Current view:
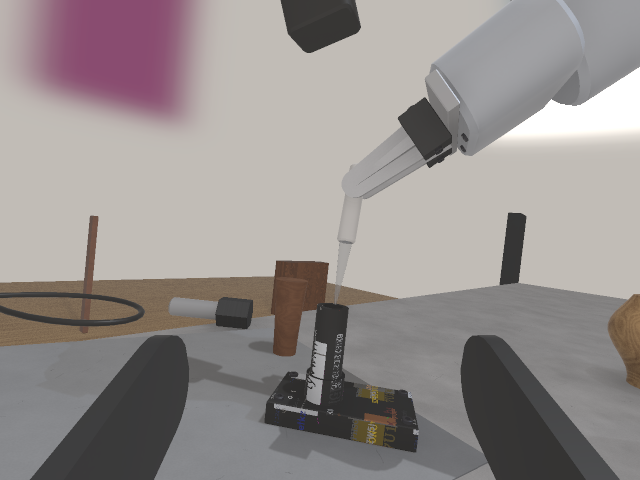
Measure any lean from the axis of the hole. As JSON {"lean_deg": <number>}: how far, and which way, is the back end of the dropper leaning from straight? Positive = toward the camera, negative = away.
{"lean_deg": -12}

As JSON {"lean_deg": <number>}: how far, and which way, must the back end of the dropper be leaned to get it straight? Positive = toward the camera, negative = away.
{"lean_deg": 12}

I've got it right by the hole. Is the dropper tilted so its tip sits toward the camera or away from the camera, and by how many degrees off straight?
Tip toward the camera, 12°

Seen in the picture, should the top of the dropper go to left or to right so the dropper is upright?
left

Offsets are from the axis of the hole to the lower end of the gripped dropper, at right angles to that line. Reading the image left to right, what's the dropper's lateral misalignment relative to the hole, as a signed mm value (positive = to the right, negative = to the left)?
+1 mm

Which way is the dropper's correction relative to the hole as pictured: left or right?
Left

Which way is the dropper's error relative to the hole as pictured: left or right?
Right
